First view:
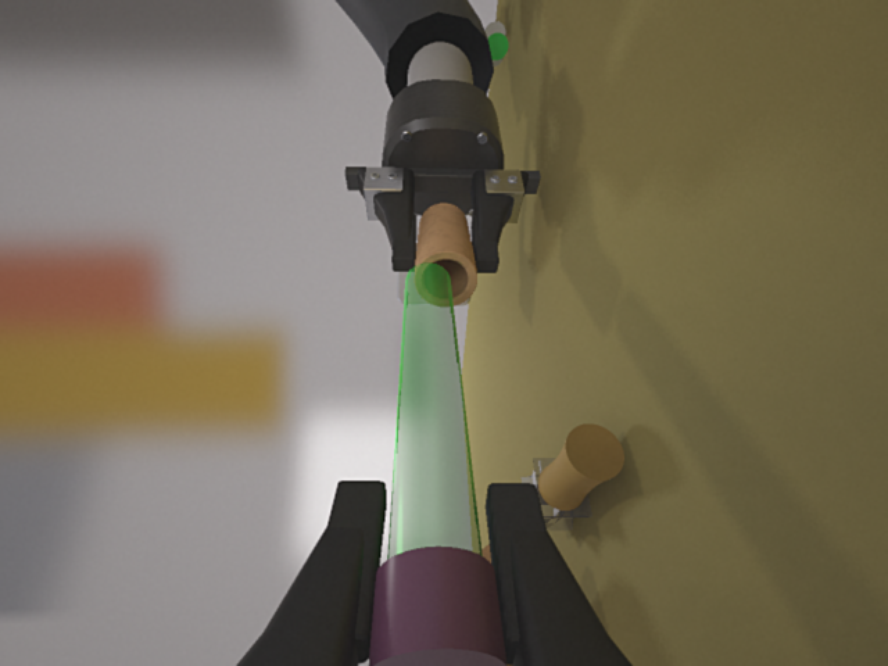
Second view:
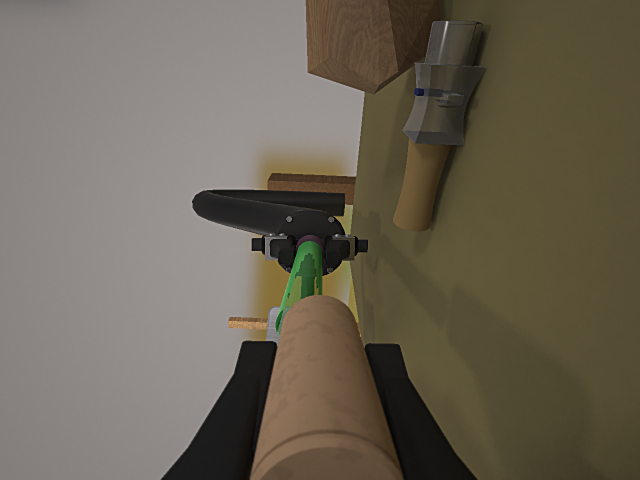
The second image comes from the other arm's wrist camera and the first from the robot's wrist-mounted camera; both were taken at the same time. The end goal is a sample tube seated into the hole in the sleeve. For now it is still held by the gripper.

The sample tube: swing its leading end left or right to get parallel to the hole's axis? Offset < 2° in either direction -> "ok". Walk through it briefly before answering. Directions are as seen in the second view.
Leading end at (299, 327)
50 mm back along its center line: (305, 279)
If it were straight, that would be at (303, 280)
The difference has a component of 2.5 px right
At about 1.97 px/mm, that's 2.5 / 1.97 = 1.3 mm
Its rear end leans asin(1.3 / 50) = 1° that way, so its leading end points left
Final answer: ok

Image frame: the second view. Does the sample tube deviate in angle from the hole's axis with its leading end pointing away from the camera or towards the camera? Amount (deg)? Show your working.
Leading end at (299, 327)
50 mm back along its center line: (305, 279)
If it were straight, that would be at (303, 280)
The difference has a component of 0.9 px towards the camera
At about 1.88 px/mm, that's 0.9 / 1.88 = 0.5 mm
Its rear end leans asin(0.5 / 50) = 1° that way, so its leading end points away from the camera
Final answer: Away, 1°

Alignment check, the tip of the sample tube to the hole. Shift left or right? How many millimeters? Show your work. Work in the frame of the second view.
Leading end at (299, 327), hole at (319, 329)
Gap along the axis ≈ 5.9 mm
Pushed straight in, it lands at (298, 336)
Its miss has a component of 20.9 px left
Scale that way ≈ 3.06 px/mm
Offset = 20.9 / 3.06 = 6.8 mm
Final answer: Right, 6.8 mm

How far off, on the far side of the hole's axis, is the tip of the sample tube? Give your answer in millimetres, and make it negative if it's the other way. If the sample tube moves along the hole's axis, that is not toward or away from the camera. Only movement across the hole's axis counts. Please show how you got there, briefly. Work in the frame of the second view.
Leading end at (299, 327), hole at (319, 329)
Gap along the axis ≈ 5.9 mm
Pushed straight in, it lands at (298, 336)
Its miss has a component of 6.9 px away from the camera
Scale that way ≈ 2.81 px/mm
Offset = 6.9 / 2.81 = 2.5 mm
Final answer: +2.5
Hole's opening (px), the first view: (445, 280)
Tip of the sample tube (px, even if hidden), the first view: (428, 282)
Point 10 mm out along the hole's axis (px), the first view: (446, 293)
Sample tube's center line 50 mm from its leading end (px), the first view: (430, 370)
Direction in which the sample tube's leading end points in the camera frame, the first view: [-0.03, -0.58, 0.81]
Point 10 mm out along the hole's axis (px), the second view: (318, 316)
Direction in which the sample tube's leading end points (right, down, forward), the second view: [-0.01, 0.21, -0.98]
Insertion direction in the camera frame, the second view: [0.01, 0.20, -0.98]
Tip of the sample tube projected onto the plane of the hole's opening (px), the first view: (428, 274)

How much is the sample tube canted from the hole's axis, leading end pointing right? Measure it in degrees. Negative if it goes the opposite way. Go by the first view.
-1

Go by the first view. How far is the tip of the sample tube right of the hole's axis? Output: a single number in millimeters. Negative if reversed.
-6.7

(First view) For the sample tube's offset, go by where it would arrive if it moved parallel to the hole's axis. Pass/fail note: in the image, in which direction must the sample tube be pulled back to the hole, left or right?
Right
